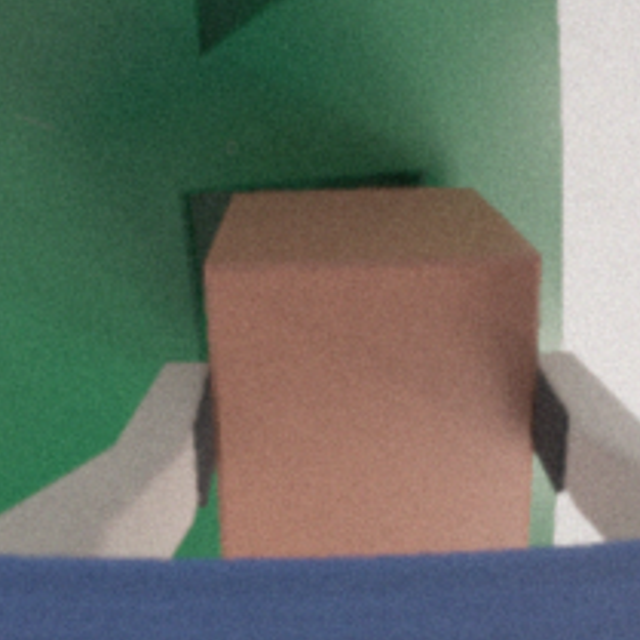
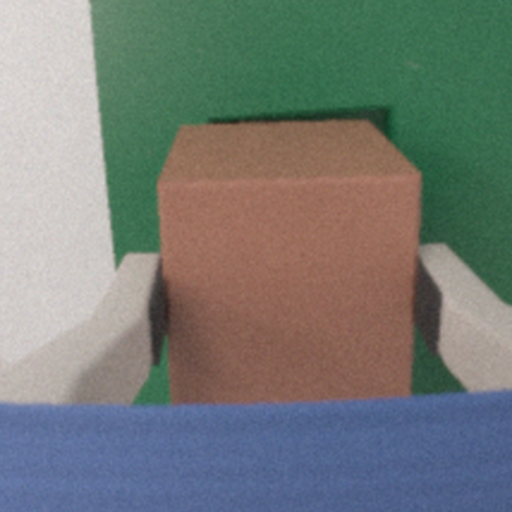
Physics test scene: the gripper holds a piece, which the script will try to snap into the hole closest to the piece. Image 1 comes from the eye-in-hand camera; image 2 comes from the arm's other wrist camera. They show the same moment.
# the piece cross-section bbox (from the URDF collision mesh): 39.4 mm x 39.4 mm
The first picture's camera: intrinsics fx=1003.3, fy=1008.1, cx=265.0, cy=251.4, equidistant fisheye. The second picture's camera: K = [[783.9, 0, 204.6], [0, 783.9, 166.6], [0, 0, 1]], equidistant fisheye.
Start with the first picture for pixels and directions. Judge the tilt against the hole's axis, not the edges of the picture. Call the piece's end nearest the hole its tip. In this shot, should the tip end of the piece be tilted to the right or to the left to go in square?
It should be tilted to the left.

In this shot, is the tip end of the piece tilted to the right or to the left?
It's tilted to the right.

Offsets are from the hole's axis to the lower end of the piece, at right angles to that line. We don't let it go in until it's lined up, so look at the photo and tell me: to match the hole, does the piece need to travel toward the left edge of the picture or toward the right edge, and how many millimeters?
Toward the left edge, 7.0 mm

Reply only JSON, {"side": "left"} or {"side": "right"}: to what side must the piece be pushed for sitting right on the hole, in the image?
{"side": "left"}

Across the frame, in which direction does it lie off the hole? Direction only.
right

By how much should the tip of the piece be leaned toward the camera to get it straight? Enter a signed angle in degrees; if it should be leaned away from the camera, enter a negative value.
6°

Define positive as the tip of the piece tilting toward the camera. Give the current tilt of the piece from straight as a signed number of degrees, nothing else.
-6

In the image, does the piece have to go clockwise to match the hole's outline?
No.

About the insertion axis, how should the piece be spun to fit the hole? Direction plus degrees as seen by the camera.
CCW 3°

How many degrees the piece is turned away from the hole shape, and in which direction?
3° clockwise
